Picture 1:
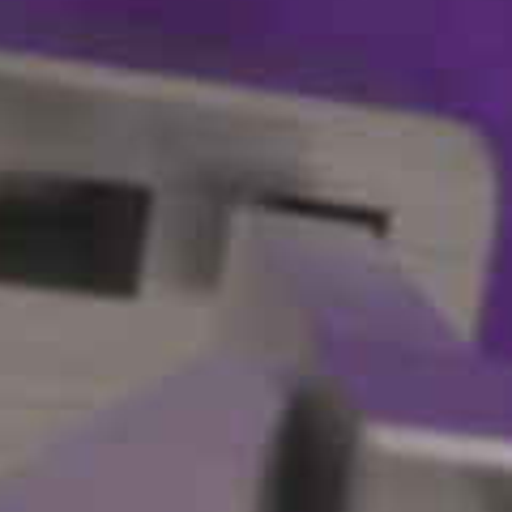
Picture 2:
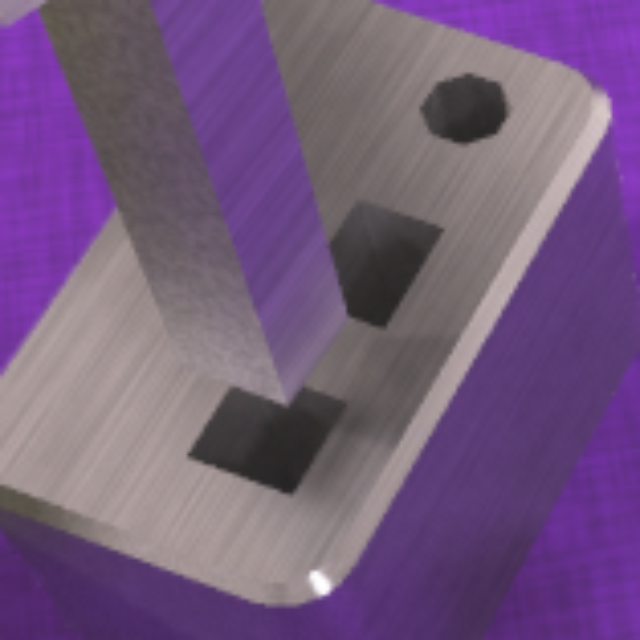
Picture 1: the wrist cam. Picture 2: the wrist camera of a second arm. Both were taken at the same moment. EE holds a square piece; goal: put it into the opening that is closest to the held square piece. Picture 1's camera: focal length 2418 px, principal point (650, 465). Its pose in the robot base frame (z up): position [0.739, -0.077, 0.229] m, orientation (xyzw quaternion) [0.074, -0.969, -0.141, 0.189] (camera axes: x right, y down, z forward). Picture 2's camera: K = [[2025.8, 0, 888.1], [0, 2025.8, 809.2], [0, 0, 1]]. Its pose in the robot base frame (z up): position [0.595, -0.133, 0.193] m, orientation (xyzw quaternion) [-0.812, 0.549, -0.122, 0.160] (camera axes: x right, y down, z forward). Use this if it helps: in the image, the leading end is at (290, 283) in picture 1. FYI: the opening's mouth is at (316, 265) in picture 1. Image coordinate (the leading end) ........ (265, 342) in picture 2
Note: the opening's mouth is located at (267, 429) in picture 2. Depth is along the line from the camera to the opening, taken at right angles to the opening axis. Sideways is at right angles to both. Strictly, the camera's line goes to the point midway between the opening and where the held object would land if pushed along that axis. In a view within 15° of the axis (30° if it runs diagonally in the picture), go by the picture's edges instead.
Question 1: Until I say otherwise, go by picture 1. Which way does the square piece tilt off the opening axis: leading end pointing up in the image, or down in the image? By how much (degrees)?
1 degree down
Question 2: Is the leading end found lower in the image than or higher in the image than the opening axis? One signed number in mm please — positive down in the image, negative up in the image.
-1.0
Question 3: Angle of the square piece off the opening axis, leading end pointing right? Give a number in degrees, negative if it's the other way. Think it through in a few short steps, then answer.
Leading end at (290, 283)
50 mm back along its center line: (392, 447)
If it were straight, that would be at (444, 451)
The difference has a component of 51.5 px left
At about 14.07 px/mm, that's 51.5 / 14.07 = 3.7 mm
Its rear end leans asin(3.7 / 50) = 4° that way, so its leading end points right
Answer: 4
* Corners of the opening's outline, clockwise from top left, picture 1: (262, 192), (391, 209), (369, 337), (241, 322)
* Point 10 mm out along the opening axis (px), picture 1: (341, 291)
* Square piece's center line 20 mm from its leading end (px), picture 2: (216, 197)
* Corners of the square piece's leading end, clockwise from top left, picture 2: (244, 280), (349, 319), (288, 406), (180, 365)
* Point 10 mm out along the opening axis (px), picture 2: (241, 372)
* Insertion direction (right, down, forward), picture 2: [-0.02, 0.39, 0.92]
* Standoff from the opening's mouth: 9.2 mm
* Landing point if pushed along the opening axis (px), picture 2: (288, 395)
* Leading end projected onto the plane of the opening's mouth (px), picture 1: (269, 259)
